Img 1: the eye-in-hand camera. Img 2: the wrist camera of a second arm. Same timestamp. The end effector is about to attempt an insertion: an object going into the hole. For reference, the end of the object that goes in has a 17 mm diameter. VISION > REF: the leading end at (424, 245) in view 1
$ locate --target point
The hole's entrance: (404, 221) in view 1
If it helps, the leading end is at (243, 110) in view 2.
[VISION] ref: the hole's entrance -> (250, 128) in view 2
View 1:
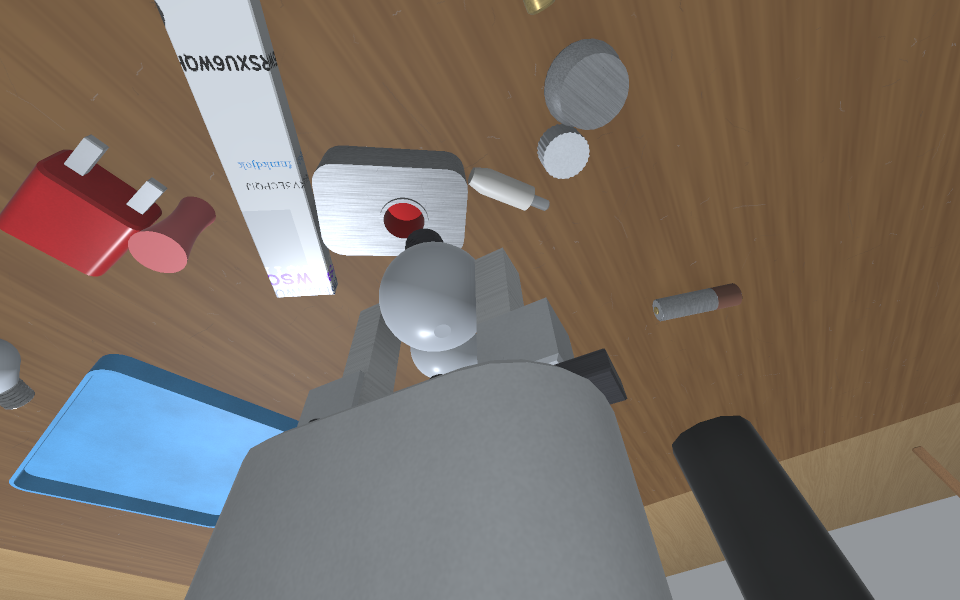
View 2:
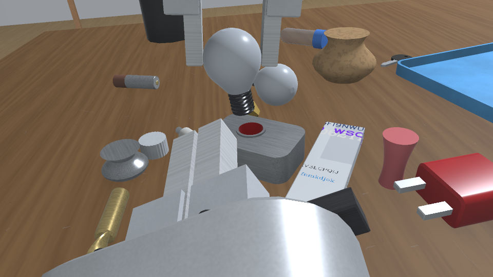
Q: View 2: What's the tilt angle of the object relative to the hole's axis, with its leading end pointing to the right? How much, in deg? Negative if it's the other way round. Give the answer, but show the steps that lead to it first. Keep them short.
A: Leading end at (243, 110)
50 mm back along its center line: (228, 42)
If it were straight, that would be at (238, 41)
The difference has a component of 9.8 px to the left
At about 1.56 px/mm, that's 9.8 / 1.56 = 6.3 mm
Its back end leans asin(6.3 / 50) = 7° that way, so its leading end points to the right
Final answer: 7

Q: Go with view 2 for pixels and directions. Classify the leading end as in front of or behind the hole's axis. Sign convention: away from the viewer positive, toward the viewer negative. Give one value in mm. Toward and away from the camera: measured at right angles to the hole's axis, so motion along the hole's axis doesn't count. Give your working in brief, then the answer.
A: View 2: leading end at (243, 110), hole at (250, 128)
View 1: leading end at (424, 245), hole at (404, 221)
Let g be the gap along the axis, d the offset away from view 2's camera, and s the offset to the right in view 2
s ≈ -4.4 mm
In view 2 it looks 13.4 mm out along the axis: 0.86 g + 0.5 d + 0.01 s = 13.4
In view 1 it looks 9.3 mm across the axis (right is positive): 0.61 d - 0.79 s = 9.3
Solving: g = 10.1 mm, d = 9.5 mm
Final answer: 9.5

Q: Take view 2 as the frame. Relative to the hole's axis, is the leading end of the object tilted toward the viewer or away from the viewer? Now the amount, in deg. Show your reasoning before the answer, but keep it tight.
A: If it were straight, the object would be seen about 63° from end-on
It's seen about 62° from end-on
Its back end leans 63 - 62 = 1° toward the viewer, so its leading end points away from the viewer
Final answer: away, 1 deg
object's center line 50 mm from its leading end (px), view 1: (439, 314)
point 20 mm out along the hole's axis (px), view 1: (402, 245)
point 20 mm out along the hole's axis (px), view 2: (249, 103)
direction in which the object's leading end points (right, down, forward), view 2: [0.19, 0.82, 0.54]
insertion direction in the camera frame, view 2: [0.06, 0.84, 0.53]
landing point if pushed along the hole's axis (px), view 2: (244, 122)
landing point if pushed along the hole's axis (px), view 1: (424, 233)

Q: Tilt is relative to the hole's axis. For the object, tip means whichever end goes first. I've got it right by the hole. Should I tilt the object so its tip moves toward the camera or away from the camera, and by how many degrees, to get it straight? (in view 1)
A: Tip toward the camera, 5°

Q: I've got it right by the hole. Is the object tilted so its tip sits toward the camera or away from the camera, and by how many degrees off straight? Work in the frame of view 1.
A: Tip away from the camera, 5°

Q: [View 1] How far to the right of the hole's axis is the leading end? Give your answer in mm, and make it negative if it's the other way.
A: 9.0

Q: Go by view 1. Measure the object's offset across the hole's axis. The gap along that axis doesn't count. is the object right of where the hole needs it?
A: yes
